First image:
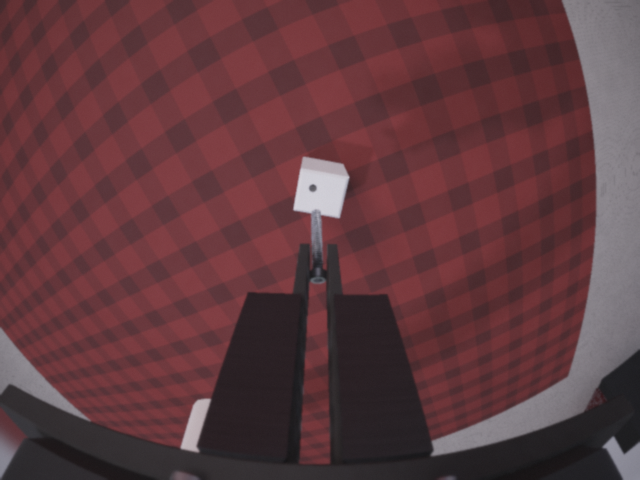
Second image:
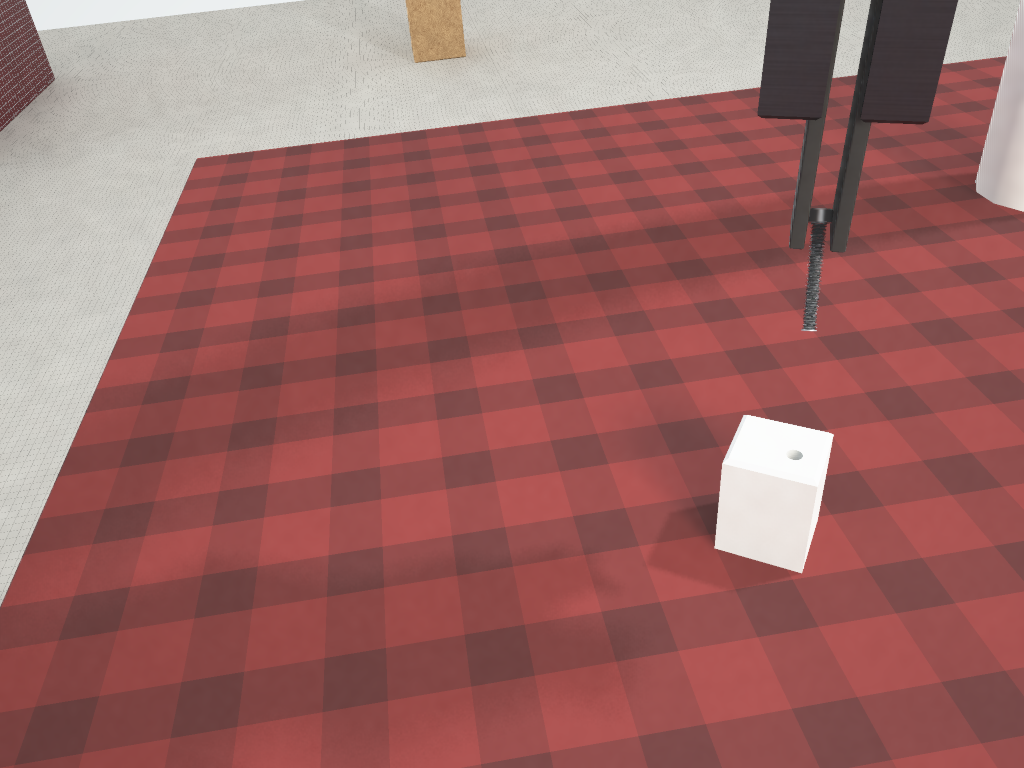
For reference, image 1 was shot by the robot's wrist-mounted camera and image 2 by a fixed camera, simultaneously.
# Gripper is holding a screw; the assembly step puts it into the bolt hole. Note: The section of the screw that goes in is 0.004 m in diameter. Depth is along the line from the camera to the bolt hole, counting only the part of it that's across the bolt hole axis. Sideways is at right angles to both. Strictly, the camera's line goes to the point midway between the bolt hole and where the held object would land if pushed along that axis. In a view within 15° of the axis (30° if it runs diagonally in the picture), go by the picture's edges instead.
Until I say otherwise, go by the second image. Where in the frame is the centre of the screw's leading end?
[808, 331]

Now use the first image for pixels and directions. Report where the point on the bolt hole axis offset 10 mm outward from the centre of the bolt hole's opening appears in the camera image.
[312, 193]

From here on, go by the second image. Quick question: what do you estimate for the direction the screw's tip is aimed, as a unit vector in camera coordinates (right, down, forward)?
[-0.06, 0.99, 0.10]

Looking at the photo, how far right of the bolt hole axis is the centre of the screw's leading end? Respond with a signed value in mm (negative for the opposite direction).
-1

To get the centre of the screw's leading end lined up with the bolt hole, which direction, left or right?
Right

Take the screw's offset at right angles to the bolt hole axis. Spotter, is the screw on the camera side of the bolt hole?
Yes

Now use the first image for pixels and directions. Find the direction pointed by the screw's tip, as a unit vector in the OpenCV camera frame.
[-0.03, -0.84, 0.55]

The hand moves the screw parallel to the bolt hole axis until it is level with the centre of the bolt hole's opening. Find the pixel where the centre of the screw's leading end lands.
[315, 183]

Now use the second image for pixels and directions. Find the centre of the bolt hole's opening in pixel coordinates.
[794, 454]

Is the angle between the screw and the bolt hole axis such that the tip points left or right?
Right

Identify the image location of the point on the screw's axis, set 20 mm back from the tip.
[816, 251]

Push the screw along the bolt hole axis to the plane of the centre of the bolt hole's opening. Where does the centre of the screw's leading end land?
[789, 460]

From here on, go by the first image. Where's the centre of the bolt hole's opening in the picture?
[312, 188]

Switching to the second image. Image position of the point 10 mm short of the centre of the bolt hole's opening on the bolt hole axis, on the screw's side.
[798, 427]

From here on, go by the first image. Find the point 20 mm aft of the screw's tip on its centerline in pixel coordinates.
[317, 254]

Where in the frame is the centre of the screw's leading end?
[316, 211]

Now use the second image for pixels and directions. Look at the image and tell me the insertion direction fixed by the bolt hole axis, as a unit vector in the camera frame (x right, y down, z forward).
[0.08, 0.81, 0.58]

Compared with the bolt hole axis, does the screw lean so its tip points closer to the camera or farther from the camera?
Closer

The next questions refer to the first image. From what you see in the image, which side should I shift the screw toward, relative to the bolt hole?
The left

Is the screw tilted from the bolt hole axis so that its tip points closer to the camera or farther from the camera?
Closer

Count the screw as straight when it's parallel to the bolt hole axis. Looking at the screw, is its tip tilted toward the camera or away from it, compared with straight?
toward
